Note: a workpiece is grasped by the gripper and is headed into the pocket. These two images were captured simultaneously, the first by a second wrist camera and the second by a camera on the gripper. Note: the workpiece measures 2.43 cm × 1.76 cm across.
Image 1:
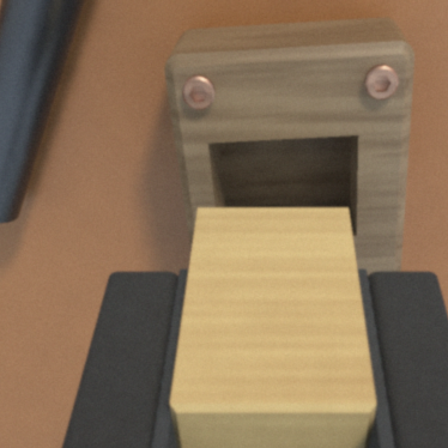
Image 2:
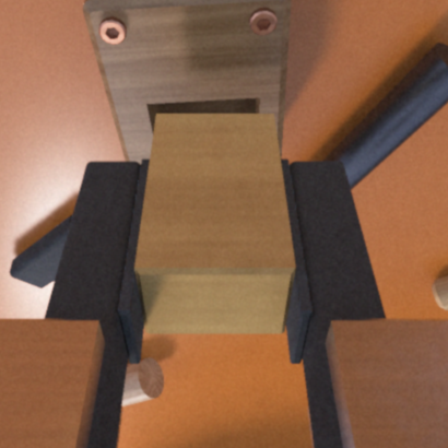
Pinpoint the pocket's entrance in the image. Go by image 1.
(285, 191)
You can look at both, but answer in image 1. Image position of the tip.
(273, 249)
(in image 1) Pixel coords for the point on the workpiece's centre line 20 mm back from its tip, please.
(273, 330)
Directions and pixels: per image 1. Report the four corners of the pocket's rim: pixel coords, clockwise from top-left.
(207, 143), (358, 135), (356, 235), (219, 242)
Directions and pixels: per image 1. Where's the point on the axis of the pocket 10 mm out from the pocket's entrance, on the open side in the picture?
(285, 216)
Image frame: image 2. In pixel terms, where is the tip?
(215, 146)
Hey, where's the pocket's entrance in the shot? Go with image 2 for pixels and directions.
(205, 131)
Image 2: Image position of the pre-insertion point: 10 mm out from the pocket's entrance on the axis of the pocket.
(206, 162)
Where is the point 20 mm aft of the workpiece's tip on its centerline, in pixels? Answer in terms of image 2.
(215, 209)
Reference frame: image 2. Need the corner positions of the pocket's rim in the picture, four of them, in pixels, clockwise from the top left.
(146, 104), (259, 97), (259, 156), (158, 161)
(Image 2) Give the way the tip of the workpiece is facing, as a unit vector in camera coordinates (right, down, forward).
[0.00, -0.71, 0.71]
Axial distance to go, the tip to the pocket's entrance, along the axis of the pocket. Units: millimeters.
11 mm
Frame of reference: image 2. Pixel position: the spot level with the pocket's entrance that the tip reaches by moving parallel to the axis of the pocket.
(214, 112)
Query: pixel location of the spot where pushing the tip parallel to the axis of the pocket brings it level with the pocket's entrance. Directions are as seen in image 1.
(273, 221)
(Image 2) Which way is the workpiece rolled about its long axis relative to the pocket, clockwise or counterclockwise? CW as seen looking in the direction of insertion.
clockwise
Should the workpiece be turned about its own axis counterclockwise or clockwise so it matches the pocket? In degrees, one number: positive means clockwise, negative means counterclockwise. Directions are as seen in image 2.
-3.4
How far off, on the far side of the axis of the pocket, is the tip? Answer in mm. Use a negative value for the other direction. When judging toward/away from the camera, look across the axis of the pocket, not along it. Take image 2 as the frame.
-6
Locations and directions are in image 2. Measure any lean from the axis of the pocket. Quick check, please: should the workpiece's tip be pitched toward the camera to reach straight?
Yes
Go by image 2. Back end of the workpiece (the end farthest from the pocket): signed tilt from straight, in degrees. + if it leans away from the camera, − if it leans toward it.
-8.3°
